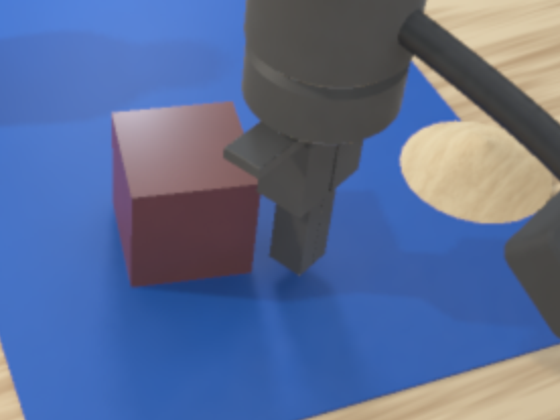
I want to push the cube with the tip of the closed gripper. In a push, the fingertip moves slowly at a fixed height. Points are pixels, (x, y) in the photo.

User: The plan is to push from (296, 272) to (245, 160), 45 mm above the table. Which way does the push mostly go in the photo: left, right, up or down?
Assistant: up

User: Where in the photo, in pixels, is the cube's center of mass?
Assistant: (182, 193)

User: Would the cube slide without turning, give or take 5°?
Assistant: No.
